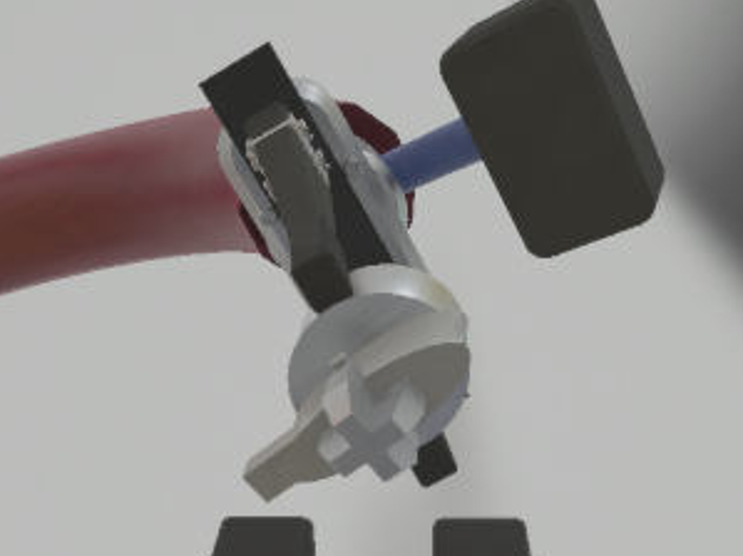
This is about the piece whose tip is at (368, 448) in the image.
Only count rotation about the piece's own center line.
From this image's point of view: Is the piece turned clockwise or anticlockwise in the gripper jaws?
Anticlockwise
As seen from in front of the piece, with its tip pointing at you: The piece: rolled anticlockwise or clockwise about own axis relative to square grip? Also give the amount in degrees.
10° anticlockwise
